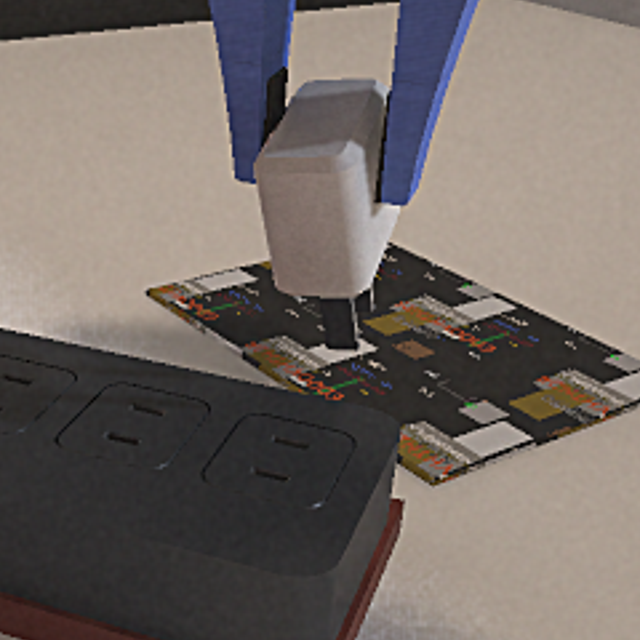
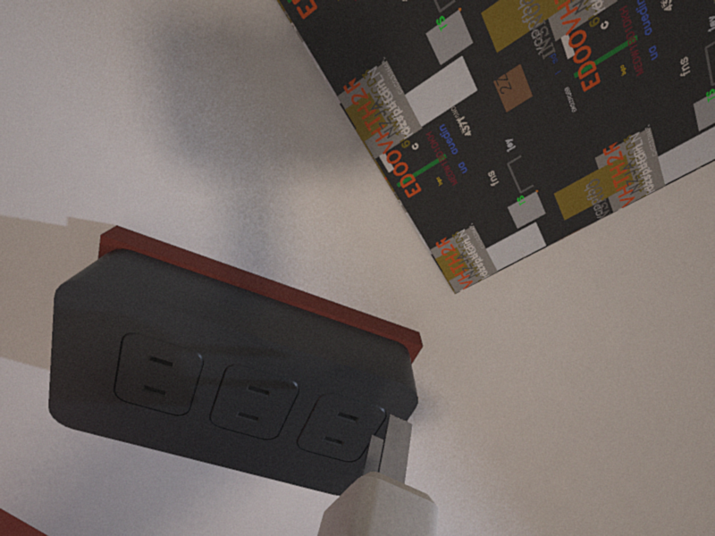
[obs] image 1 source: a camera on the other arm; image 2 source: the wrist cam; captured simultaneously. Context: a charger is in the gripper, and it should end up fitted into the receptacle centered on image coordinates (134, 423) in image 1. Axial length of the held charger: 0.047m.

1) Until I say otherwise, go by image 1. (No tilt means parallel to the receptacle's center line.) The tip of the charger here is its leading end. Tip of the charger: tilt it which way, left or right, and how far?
13° to the left
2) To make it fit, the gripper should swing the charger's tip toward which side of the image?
Left
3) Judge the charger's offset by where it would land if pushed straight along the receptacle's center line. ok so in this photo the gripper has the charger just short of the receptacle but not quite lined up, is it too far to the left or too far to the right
too far to the right
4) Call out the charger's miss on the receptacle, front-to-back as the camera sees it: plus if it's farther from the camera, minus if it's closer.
+13.5 mm
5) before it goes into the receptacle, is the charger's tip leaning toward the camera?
no
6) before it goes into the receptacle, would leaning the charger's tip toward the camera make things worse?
no
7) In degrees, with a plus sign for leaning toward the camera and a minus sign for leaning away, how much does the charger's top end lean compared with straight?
+11°
